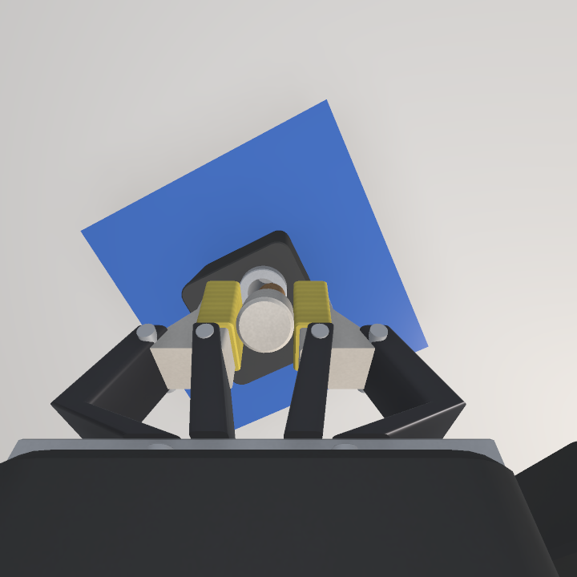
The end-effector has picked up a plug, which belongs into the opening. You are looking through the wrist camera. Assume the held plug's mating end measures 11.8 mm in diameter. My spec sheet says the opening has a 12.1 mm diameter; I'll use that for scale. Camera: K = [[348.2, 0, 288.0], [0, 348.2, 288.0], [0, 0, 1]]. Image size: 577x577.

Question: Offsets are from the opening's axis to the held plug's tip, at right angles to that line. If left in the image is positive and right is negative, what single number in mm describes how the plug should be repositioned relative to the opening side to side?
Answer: +3.6 mm

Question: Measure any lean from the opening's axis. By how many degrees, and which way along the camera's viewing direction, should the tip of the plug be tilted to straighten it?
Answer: 5° toward the camera

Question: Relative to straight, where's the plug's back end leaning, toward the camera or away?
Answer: It's leaning toward the camera.

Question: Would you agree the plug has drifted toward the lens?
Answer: Yes
